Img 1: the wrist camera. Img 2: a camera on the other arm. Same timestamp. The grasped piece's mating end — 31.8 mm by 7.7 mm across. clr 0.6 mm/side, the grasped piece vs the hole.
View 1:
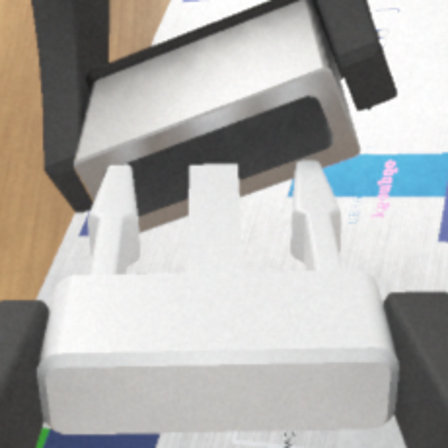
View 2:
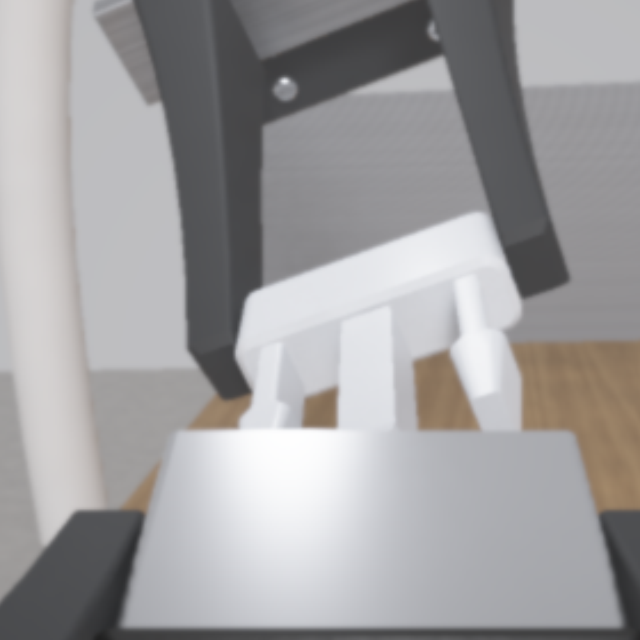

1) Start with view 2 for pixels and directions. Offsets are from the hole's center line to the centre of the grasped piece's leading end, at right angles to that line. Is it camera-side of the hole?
No.
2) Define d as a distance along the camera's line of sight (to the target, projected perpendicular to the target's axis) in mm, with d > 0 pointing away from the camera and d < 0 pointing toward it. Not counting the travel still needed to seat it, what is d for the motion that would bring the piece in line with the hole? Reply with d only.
-1
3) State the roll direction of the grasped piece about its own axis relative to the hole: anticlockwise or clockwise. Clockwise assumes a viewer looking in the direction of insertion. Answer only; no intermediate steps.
clockwise
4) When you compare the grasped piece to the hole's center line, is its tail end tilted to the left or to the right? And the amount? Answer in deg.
0 degrees
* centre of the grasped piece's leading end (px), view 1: (214, 187)
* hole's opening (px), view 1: (216, 159)
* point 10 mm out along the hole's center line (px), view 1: (217, 195)
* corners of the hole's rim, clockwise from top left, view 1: (98, 173), (316, 92), (337, 145), (124, 221)
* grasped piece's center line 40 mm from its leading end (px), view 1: (217, 384)
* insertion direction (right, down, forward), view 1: [0.01, -0.49, 0.87]
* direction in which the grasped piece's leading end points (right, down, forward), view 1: [0.00, -0.48, 0.87]
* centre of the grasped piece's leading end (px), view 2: (379, 462)
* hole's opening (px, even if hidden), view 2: (372, 492)
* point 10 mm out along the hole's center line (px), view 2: (372, 436)
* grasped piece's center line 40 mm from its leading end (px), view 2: (376, 290)
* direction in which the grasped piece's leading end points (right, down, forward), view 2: [0.01, 0.50, -0.87]
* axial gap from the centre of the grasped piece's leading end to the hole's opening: 6 mm
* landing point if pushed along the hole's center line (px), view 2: (380, 498)
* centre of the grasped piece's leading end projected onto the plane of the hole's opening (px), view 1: (213, 165)
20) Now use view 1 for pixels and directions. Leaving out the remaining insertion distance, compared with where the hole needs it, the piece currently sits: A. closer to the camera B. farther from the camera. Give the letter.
B
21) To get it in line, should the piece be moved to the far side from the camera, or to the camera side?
To the camera side, 1 mm.
